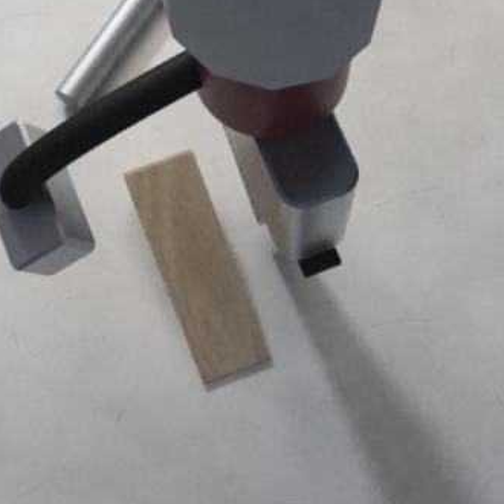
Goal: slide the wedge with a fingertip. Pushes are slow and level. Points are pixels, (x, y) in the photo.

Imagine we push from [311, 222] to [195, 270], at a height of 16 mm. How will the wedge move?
It slides, and turns clockwise by about 30° (seen from above).

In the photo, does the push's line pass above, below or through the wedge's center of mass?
Below it

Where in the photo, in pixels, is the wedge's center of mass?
[187, 244]

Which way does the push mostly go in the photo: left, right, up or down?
left
